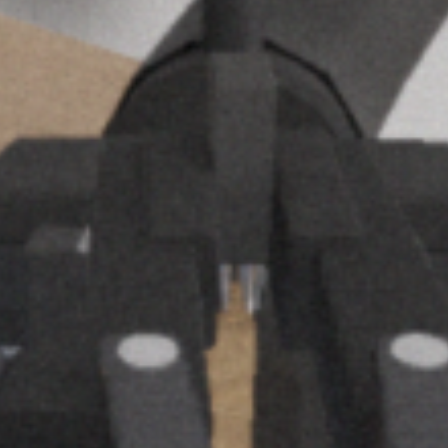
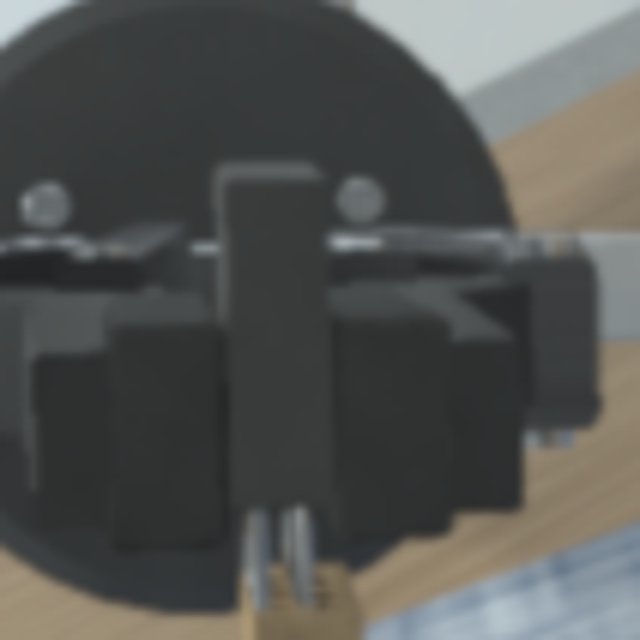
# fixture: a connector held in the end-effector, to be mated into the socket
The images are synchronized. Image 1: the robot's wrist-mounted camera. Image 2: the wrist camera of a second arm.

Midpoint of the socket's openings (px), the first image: [220, 306]
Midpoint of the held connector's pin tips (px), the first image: [233, 293]
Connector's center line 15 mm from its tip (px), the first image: [238, 167]
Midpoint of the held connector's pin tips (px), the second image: [277, 590]
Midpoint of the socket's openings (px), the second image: [300, 589]
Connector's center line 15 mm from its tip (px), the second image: [272, 349]
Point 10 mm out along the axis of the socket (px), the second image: [297, 431]
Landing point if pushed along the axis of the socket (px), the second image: [277, 598]
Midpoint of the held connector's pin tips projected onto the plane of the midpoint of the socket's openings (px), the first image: [233, 298]

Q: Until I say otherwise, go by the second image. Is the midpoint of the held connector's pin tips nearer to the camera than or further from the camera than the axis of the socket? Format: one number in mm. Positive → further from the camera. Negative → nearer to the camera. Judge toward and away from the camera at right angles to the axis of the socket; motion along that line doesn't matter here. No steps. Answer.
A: -2.0

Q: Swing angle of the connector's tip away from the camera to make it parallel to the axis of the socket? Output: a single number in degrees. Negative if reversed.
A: 0
